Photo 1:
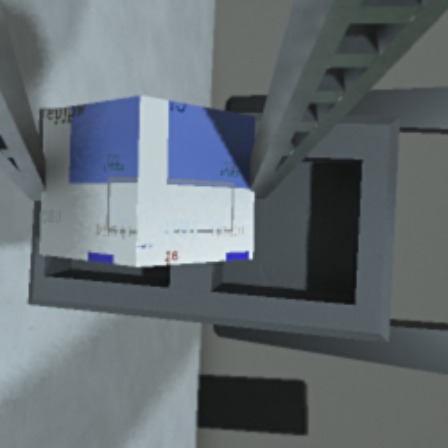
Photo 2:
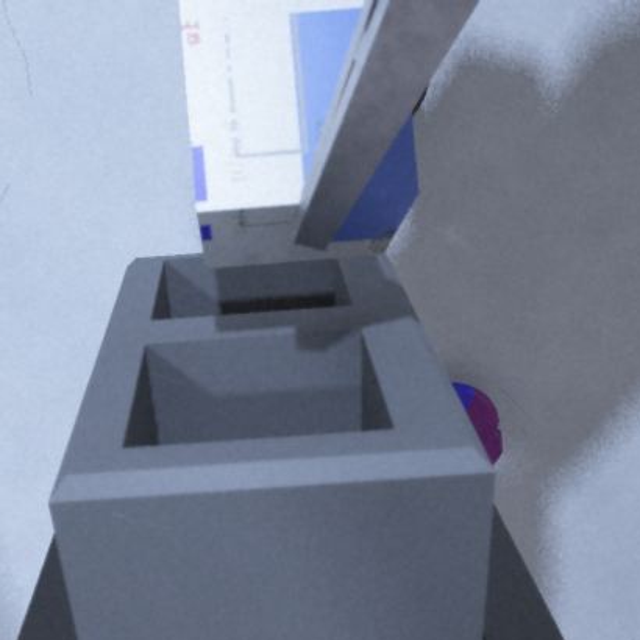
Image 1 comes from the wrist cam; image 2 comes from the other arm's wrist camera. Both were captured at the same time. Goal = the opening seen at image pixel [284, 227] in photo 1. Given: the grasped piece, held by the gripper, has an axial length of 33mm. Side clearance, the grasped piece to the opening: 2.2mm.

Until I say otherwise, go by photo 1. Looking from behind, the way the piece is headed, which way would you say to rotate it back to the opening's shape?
Clockwise.
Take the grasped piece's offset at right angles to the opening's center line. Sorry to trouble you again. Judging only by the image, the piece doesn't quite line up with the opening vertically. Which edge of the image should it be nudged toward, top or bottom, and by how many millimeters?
Bottom, 9 mm
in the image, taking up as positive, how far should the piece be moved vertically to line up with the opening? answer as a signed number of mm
-9 mm
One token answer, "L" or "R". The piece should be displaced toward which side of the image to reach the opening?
R
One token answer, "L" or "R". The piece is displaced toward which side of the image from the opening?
L
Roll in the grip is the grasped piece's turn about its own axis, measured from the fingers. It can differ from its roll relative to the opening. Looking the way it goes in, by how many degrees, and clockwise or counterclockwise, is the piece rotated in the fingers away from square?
It's rotated 2.6° clockwise away from square.
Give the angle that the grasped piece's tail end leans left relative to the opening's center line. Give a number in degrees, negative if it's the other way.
+31.8
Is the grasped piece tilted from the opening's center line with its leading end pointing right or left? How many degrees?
Right, 31.8 degrees
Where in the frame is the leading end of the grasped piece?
x=201, y=187
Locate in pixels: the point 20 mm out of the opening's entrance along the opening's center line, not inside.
x=279, y=230
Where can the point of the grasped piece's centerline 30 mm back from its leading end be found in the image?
x=96, y=182
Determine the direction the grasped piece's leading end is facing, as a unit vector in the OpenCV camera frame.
[0.72, 0.04, 0.69]
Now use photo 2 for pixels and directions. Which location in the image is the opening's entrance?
x=254, y=381
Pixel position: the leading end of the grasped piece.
x=300, y=235
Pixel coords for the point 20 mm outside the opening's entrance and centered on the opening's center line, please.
x=244, y=240
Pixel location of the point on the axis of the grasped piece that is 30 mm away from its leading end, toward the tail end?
x=283, y=37
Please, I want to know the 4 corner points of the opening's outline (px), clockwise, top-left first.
x=145, y=344, x=361, y=328, x=394, y=429, x=121, y=448
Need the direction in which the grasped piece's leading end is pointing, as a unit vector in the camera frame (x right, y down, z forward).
[0.08, 1.00, -0.02]
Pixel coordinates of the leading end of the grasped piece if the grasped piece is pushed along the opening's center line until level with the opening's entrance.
x=304, y=330
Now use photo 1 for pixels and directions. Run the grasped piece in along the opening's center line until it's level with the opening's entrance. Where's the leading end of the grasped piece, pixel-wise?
x=212, y=189
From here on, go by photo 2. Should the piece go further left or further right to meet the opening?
left
